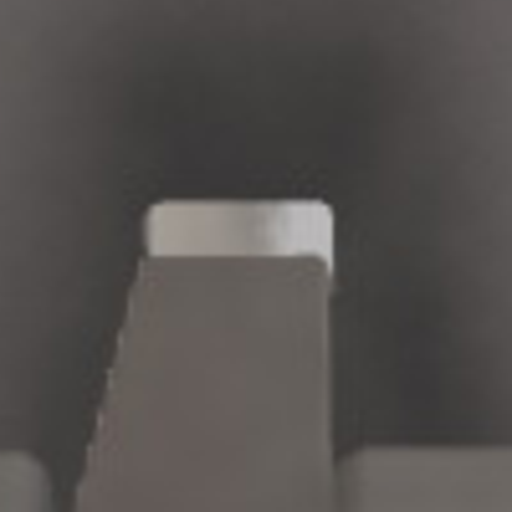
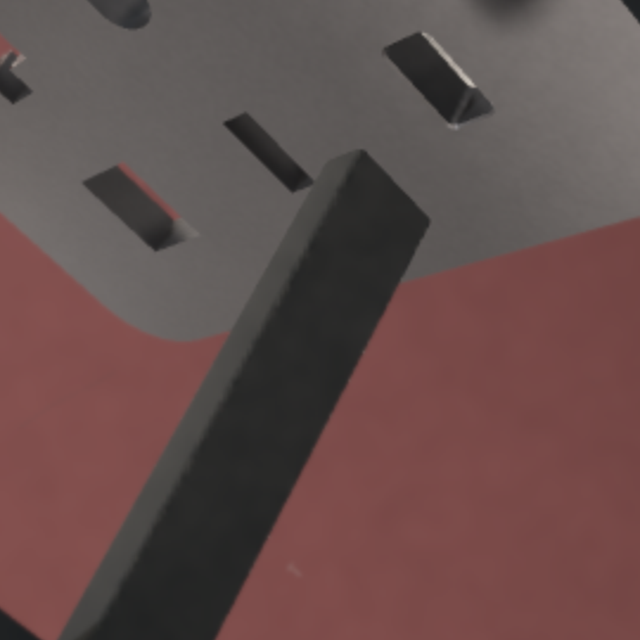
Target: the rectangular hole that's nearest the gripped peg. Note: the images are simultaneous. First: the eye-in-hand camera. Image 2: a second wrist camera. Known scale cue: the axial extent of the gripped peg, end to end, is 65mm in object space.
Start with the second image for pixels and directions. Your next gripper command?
It's lined up and straight, so slide it straight in.

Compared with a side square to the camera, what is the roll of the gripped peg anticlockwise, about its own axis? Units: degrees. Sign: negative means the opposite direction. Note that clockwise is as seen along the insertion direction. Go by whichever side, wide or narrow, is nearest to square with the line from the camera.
-29
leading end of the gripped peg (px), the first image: (233, 302)
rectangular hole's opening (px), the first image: (239, 252)
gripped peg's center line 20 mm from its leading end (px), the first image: (221, 406)
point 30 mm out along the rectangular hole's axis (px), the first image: (222, 396)
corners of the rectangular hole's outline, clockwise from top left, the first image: (146, 204), (331, 202), (332, 300), (148, 302)
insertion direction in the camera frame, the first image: [0.09, -0.23, 0.97]
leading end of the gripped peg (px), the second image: (378, 191)
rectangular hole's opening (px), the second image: (437, 81)
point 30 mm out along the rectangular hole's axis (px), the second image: (281, 372)
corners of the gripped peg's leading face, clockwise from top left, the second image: (323, 161), (362, 145), (434, 221), (394, 234)
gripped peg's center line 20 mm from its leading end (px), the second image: (269, 393)
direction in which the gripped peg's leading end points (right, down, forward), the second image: [0.46, -0.80, 0.38]
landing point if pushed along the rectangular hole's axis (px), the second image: (437, 82)
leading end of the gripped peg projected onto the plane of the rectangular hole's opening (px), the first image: (239, 252)
